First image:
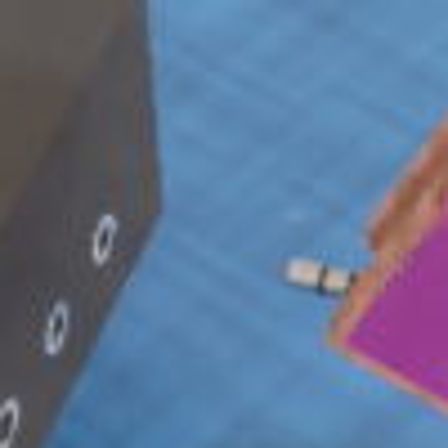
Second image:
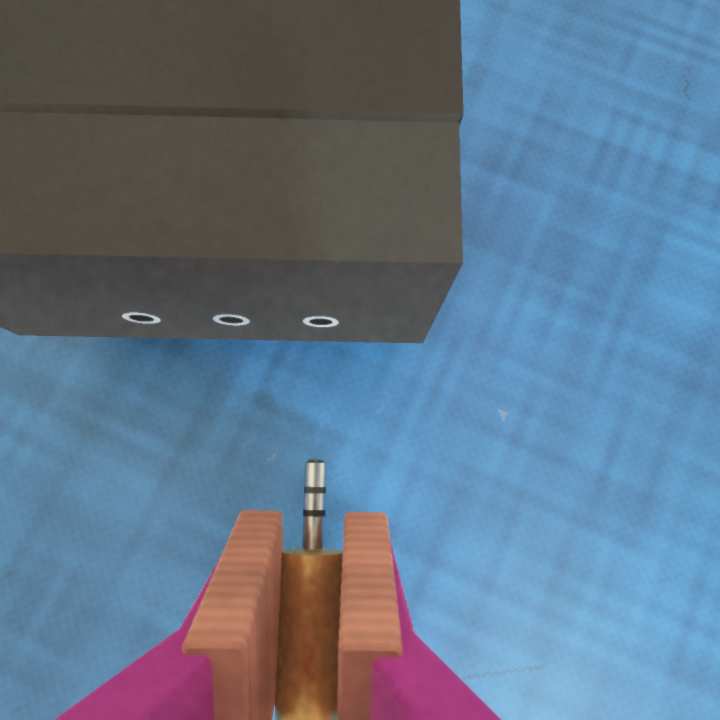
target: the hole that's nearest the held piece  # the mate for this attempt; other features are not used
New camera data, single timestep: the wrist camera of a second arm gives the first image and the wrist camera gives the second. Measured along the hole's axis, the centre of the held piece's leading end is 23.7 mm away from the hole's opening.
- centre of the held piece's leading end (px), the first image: [286, 272]
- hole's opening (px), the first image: [104, 239]
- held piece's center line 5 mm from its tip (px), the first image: [327, 281]
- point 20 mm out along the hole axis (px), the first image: [257, 274]
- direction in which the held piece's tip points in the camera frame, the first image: [-0.92, -0.18, 0.34]
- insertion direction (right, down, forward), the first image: [-0.92, -0.17, 0.34]
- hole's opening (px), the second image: [320, 321]
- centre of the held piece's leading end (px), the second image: [316, 459]
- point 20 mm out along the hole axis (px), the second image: [316, 437]
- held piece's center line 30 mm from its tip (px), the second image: [309, 664]
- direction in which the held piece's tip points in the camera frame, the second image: [0.02, -0.97, 0.22]
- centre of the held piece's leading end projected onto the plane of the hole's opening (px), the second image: [320, 319]
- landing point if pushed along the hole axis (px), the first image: [103, 230]
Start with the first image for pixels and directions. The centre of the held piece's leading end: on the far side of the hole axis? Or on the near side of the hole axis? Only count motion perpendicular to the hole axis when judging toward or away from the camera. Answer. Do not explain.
near side
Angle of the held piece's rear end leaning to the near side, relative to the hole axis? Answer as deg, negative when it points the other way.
0
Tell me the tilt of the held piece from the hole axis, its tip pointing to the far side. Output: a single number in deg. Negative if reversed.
0
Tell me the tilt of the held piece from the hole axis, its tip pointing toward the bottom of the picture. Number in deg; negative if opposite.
0
